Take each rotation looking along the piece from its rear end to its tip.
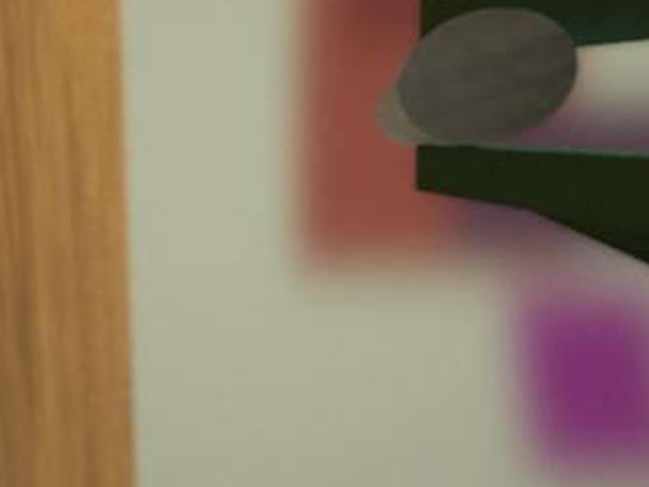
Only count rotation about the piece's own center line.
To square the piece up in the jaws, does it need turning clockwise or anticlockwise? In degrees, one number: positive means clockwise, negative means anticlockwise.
19.0
